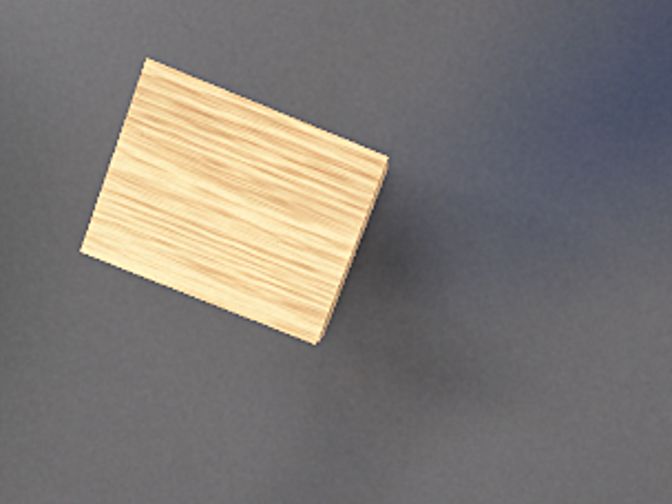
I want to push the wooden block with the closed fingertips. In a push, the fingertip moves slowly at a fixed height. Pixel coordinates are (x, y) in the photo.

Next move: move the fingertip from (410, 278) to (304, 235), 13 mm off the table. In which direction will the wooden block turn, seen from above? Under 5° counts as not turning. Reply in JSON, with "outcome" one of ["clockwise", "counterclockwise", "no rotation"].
{"outcome": "no rotation"}
